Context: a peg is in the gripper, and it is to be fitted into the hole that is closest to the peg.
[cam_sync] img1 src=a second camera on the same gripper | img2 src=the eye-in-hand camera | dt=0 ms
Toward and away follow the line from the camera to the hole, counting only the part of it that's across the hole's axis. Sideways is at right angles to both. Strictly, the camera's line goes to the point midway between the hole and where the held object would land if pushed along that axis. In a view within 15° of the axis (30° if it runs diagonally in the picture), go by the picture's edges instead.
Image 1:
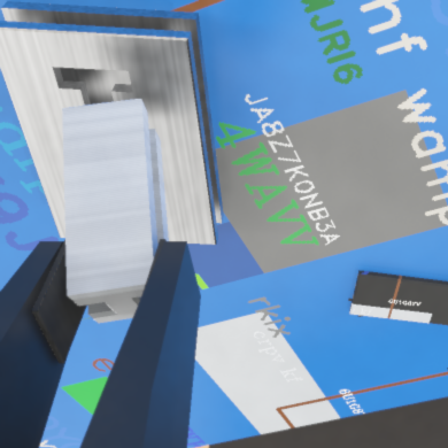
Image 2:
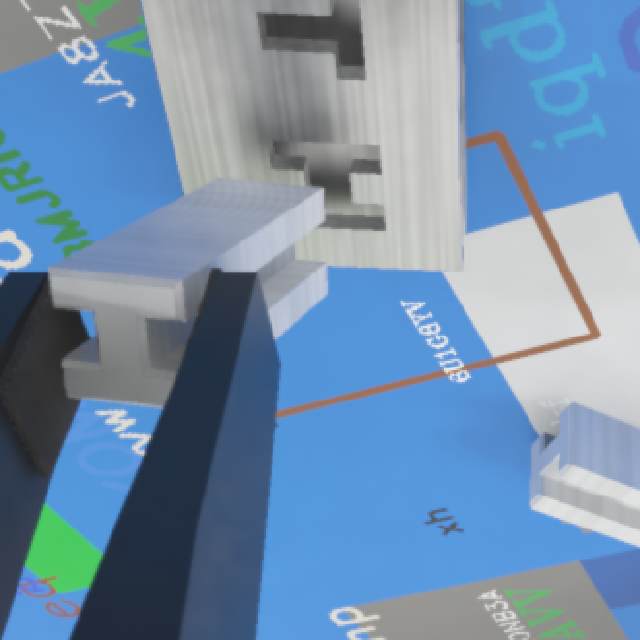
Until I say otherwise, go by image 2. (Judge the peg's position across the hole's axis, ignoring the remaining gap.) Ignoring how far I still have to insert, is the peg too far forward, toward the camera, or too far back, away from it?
It's too far back.
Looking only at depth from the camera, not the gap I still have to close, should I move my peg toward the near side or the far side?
Toward the near side.
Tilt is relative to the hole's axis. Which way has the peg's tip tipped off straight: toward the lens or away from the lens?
Away from the lens, by 19.3°.
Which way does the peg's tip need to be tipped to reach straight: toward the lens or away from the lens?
Toward the lens, by 19.3°.
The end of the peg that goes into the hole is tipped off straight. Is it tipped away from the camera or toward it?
away
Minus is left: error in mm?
-6 mm
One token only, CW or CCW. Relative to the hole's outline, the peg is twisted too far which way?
CCW
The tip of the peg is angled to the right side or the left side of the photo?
It is angled to the right side.
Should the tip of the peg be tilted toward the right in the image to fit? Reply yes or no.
no
